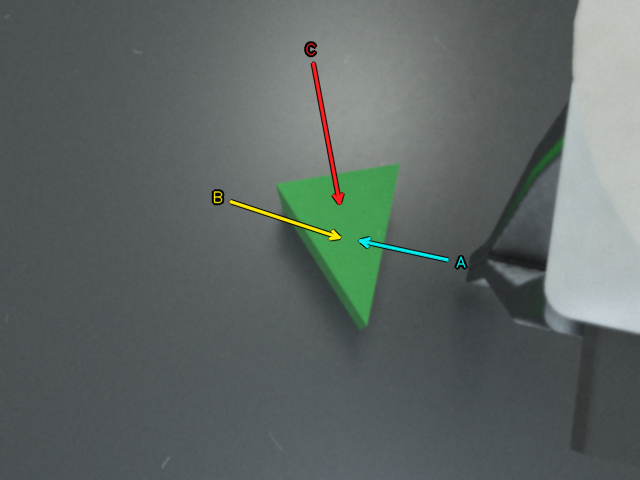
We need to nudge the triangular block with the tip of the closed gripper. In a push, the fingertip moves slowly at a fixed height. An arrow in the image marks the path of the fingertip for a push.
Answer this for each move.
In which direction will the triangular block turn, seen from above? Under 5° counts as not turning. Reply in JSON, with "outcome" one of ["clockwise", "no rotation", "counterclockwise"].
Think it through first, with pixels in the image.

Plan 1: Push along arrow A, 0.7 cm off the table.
Center of mass: (345, 232)
Path: (447, 259) to (360, 241)
The line of the push goes through the center of mass.
That leaves almost no lever to turn it.
Answer: {"outcome": "no rotation"}
